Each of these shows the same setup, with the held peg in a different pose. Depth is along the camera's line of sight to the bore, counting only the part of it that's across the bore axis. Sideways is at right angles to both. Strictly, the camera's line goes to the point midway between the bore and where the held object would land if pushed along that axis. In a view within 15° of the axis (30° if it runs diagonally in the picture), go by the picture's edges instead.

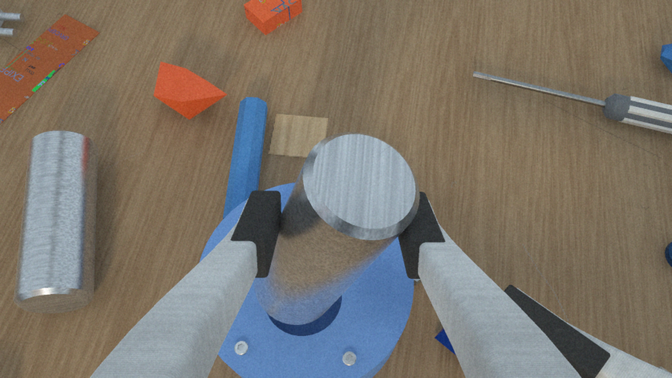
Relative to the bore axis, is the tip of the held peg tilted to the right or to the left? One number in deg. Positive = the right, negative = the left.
-16

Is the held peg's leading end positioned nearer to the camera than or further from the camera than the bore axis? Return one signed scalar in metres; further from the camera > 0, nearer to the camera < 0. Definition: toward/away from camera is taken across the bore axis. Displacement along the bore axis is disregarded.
0.0012

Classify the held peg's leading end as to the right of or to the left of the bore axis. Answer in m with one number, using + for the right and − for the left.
-0.0025
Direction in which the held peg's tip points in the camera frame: [-0.29, 0.47, 0.84]

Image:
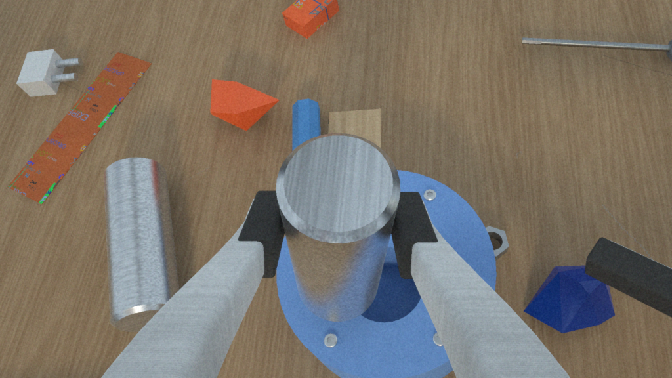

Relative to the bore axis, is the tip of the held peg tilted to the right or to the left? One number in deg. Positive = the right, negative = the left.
-8

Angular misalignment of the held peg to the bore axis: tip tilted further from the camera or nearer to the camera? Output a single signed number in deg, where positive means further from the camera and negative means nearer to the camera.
3

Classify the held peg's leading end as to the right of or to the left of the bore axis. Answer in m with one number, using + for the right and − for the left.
-0.0164
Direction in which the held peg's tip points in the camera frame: [0.00, 0.45, 0.89]

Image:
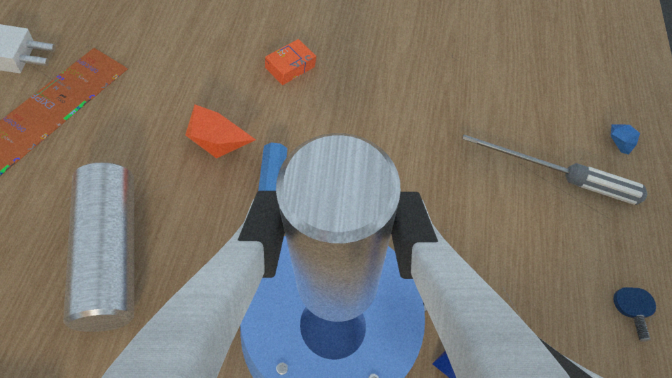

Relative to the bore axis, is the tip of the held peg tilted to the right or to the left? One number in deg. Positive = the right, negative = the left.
6

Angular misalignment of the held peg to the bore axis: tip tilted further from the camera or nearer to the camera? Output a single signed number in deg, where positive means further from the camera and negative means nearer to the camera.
6

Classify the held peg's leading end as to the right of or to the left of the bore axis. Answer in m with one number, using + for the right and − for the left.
-0.0058
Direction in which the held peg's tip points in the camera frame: [0.00, 0.45, 0.89]

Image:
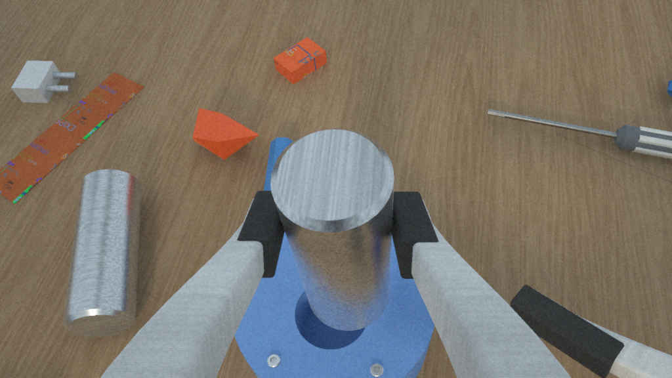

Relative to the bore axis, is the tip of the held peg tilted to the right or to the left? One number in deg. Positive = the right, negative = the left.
1

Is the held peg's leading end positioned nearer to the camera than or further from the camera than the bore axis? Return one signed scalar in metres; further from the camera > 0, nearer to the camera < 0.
-0.0025

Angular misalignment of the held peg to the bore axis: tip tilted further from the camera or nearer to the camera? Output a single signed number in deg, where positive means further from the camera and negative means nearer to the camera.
3

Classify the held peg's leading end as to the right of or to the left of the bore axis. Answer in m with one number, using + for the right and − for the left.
0.0076
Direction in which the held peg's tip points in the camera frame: [0.07, 0.52, 0.85]

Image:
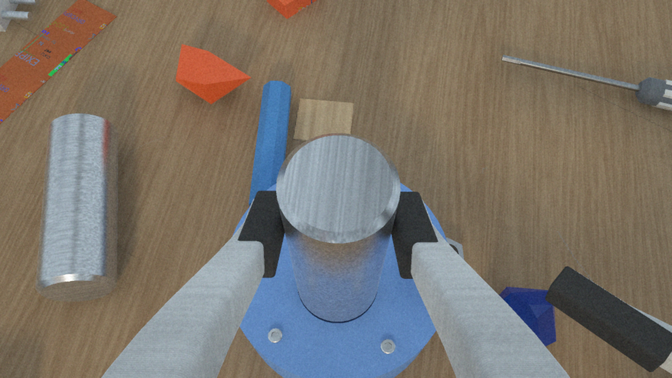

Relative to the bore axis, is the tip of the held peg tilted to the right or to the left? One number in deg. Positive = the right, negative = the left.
0

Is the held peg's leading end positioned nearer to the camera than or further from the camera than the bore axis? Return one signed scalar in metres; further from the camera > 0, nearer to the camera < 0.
0.0000

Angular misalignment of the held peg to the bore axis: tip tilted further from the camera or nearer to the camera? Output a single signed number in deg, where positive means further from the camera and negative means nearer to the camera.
0

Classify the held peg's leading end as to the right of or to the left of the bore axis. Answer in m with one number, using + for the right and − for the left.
0.0000
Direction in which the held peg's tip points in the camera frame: [0.00, 0.45, 0.89]

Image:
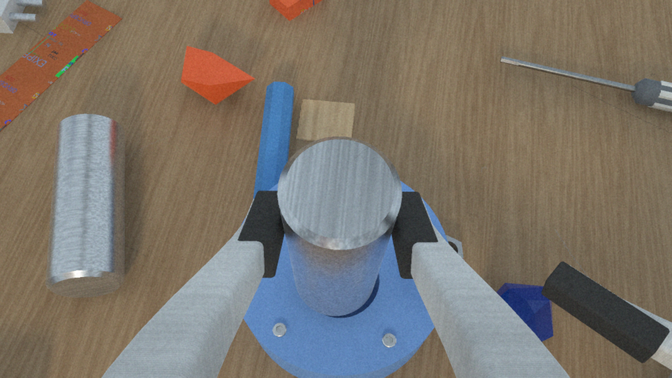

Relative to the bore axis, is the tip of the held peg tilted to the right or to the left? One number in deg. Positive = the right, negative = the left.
-1

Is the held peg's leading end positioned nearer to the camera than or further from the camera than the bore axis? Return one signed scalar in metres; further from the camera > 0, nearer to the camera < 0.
-0.0007

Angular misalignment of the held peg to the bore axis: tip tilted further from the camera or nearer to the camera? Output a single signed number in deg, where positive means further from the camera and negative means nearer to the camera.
3

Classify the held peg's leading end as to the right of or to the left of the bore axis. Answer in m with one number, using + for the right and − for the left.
-0.0020
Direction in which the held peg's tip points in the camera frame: [-0.02, 0.41, 0.91]

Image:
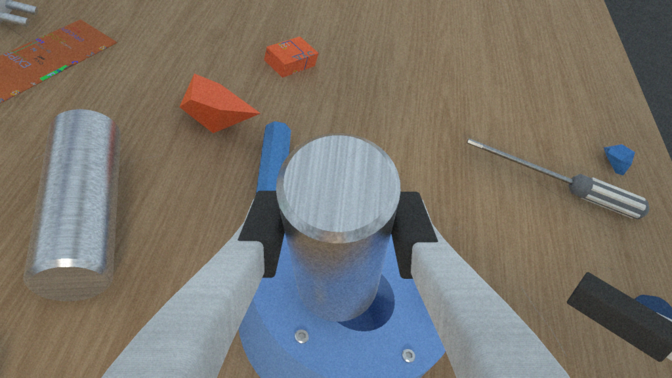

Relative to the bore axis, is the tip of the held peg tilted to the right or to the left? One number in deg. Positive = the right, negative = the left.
7

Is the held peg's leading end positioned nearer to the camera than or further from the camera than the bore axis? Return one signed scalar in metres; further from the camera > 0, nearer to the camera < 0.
-0.0047

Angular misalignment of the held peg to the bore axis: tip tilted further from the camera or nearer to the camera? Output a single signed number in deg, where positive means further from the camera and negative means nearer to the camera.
19

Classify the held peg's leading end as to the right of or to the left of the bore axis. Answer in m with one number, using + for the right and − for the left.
-0.0089
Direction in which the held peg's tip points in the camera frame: [0.00, 0.45, 0.89]

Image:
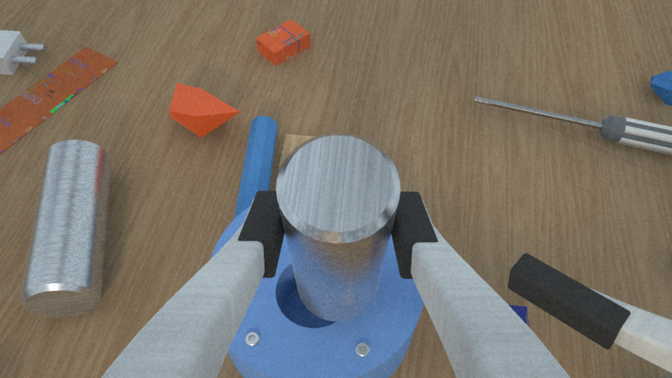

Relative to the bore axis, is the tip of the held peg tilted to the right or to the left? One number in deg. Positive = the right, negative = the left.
1

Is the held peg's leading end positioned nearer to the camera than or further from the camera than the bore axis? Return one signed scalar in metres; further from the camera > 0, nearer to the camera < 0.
-0.0007

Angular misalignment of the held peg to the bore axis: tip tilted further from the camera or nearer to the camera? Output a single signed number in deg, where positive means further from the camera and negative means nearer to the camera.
8

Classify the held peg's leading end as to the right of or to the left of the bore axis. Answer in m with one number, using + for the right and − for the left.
0.0087
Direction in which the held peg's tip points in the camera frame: [0.00, 0.45, 0.89]
